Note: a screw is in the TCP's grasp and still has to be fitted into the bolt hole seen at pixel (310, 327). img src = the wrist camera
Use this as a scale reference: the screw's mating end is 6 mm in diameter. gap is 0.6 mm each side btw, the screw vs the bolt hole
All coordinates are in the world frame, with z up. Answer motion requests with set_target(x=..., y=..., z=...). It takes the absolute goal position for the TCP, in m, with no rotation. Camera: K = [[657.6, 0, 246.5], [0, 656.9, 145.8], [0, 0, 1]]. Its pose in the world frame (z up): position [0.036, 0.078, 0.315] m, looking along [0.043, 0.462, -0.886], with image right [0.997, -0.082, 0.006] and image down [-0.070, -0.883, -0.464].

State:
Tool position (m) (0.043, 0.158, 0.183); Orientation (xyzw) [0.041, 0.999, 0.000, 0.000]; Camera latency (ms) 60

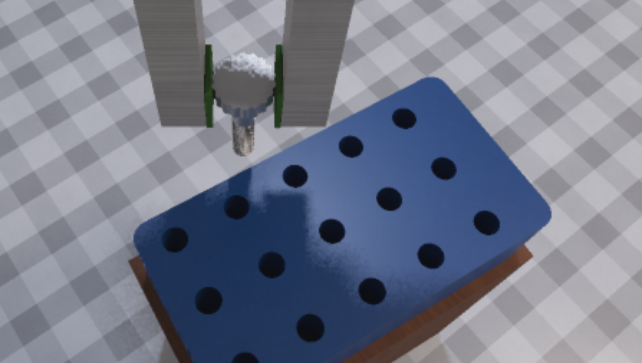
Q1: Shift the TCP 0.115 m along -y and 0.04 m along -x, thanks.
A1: set_target(x=0.003, y=0.043, z=0.183)
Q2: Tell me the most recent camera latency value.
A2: 60 ms
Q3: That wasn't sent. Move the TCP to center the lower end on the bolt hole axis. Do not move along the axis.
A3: set_target(x=0.056, y=0.110, z=0.183)
